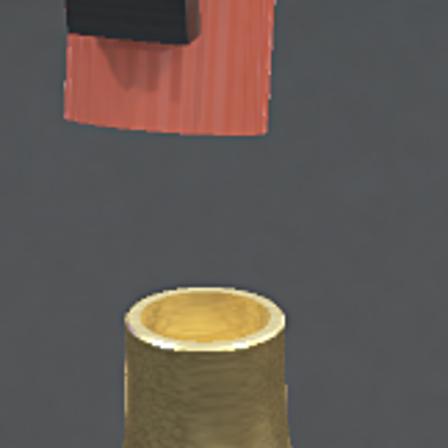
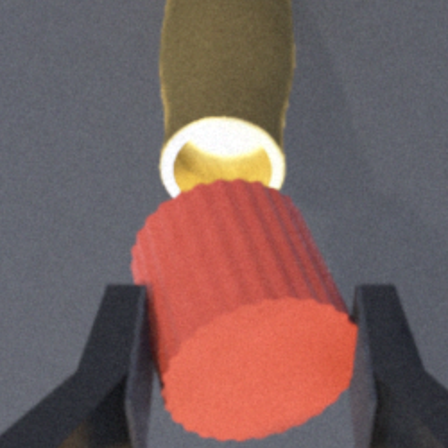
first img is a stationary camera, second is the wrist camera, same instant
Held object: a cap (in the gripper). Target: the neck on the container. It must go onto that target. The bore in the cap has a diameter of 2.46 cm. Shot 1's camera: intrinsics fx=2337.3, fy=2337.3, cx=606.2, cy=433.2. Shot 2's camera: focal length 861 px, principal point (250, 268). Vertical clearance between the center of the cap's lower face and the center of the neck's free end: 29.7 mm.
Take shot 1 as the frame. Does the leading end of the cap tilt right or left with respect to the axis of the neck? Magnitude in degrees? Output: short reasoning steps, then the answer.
Leading end at (166, 124)
10 mm back along its center line: (169, 55)
If it were straight, that would be at (164, 58)
The difference has a component of 4.9 px right
At about 7.01 px/mm, that's 4.9 / 7.01 = 0.7 mm
Its back end leans asin(0.7 / 10) = 4° that way, so its leading end points left
So: 4° left

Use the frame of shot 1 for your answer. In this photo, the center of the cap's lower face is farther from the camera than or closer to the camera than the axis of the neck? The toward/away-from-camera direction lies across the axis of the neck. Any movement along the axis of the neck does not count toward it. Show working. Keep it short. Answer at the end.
Shot 1: leading end at (166, 124), neck at (205, 316)
Shot 2: leading end at (220, 251), neck at (222, 172)
Let g be the gap along the axis, d the offset away from shot 1's camera, and s the offset to the right in shot 1
s ≈ -5.2 mm
In shot 1 it looks 28.1 mm out along the axis: 0.92 g + 0.39 d = 28.1
In shot 2 it looks 0.2 mm across the axis (right is positive): 0.93 d + 0.36 s = 0.2
Solving: g = 29.6 mm, d = 2.2 mm
So: farther

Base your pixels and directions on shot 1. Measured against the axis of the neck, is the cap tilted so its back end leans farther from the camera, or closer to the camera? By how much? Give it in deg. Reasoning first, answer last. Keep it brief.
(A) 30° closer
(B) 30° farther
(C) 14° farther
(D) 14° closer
If it were straight, the cap would be seen about 72° from end-on
It's seen about 86° from end-on
Its back end leans 86 - 72 = 14° farther from the camera, so its leading end points closer to the camera
So: C
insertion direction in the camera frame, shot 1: [-0.06, 0.90, 0.43]
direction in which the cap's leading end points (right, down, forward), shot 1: [-0.09, 0.98, 0.19]
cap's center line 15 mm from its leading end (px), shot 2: (242, 314)
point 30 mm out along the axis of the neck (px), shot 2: (218, 278)
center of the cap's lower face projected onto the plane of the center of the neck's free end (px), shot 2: (224, 147)
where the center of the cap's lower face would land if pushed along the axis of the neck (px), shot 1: (170, 311)
